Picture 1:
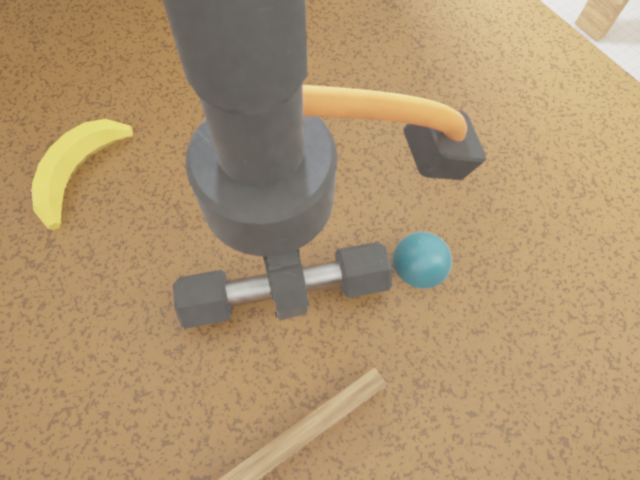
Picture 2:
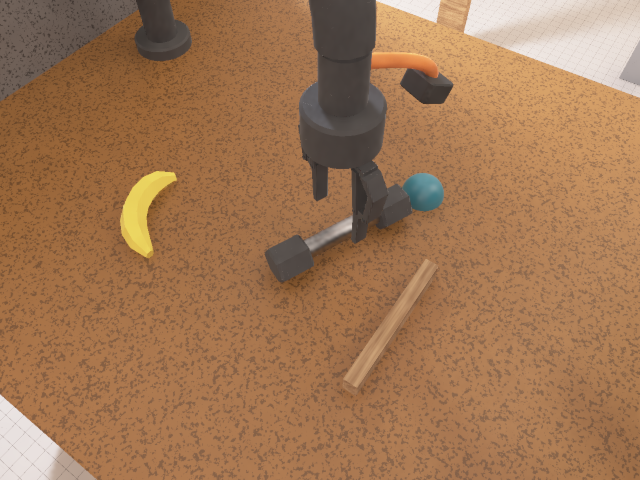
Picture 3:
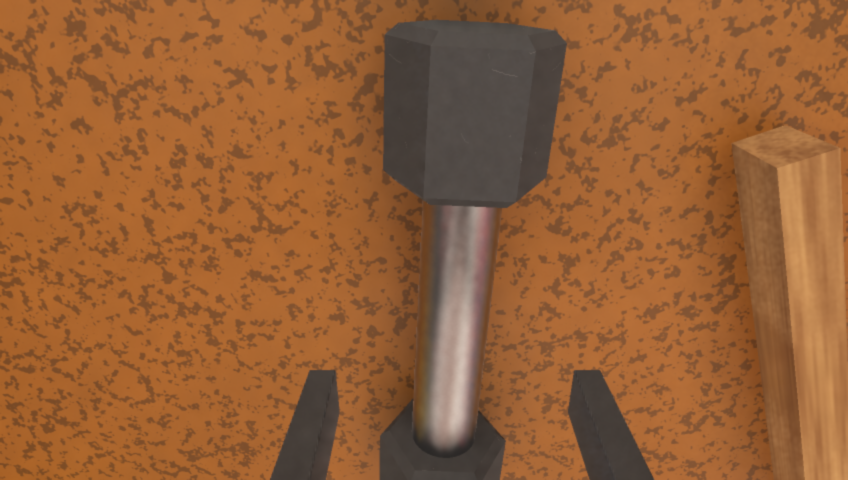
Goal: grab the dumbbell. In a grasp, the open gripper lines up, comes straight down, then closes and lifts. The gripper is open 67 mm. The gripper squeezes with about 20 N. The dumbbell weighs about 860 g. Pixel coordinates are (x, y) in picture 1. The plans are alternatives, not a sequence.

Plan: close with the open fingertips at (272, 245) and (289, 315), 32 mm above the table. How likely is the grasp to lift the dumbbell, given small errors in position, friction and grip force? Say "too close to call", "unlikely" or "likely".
unlikely

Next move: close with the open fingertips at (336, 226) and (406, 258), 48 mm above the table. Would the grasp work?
No
